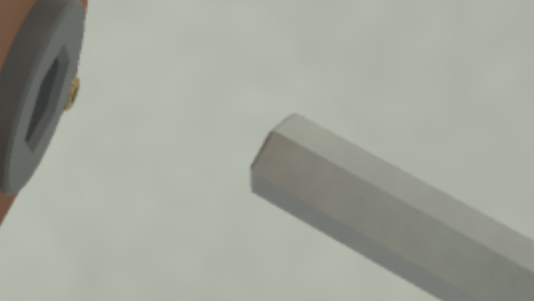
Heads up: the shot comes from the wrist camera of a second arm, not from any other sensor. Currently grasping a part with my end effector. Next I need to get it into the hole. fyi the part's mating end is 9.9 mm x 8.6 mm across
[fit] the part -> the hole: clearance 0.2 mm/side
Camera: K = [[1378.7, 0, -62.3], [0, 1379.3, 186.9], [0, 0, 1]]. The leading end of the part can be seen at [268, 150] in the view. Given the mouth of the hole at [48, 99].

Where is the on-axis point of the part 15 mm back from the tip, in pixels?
[392, 218]
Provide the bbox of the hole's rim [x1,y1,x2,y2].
[29, 53, 66, 144]
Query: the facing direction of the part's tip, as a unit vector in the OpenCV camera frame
[-0.77, -0.49, 0.42]
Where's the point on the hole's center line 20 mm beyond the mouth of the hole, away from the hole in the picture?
[237, 165]
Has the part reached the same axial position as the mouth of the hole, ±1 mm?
no
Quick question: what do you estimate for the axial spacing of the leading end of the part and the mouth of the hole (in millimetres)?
21.6
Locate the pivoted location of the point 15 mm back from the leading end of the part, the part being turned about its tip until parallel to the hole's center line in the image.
[404, 196]
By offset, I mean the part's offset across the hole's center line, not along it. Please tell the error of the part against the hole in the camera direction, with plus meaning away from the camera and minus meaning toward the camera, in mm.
+17.4 mm
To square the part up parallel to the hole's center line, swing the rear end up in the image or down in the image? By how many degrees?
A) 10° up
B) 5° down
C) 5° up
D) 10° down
A
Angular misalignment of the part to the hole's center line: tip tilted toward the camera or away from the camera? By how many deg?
12° away
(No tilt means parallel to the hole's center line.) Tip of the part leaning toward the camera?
No
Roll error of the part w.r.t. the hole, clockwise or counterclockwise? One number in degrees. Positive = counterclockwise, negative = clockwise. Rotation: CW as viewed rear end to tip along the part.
-13
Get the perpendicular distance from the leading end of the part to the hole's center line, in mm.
17.6
